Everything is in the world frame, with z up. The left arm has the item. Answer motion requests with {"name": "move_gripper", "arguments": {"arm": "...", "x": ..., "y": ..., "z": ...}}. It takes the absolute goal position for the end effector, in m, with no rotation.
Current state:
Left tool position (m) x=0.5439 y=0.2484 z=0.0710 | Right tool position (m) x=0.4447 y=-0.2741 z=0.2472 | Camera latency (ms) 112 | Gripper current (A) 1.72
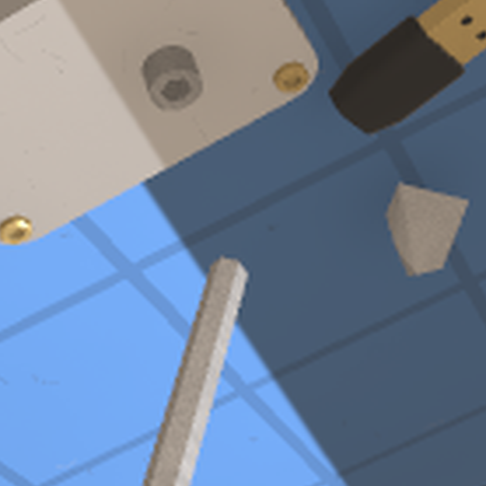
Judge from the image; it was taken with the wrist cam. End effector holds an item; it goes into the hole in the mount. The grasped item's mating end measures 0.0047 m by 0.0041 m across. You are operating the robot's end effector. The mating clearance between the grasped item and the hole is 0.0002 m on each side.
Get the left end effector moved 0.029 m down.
{"name": "move_gripper", "arguments": {"arm": "left", "x": 0.5439, "y": 0.2484, "z": 0.0420}}
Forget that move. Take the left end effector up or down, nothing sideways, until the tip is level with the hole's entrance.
{"name": "move_gripper", "arguments": {"arm": "left", "x": 0.5439, "y": 0.2484, "z": 0.0347}}
